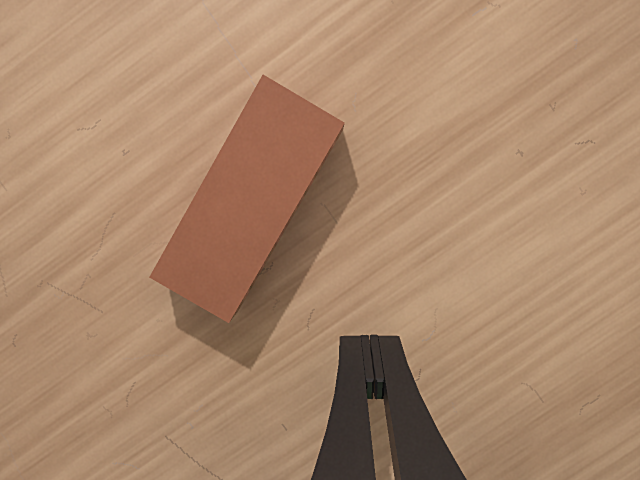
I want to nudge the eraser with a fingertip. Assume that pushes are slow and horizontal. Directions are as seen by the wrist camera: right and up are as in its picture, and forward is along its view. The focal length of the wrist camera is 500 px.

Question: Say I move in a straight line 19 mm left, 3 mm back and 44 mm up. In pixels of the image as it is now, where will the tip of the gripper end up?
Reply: (287, 157)

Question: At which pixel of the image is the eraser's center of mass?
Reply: (249, 201)

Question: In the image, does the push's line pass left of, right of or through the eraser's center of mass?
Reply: Right of it

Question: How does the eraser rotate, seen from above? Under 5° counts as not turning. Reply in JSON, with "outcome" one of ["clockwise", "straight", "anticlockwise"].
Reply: {"outcome": "anticlockwise"}
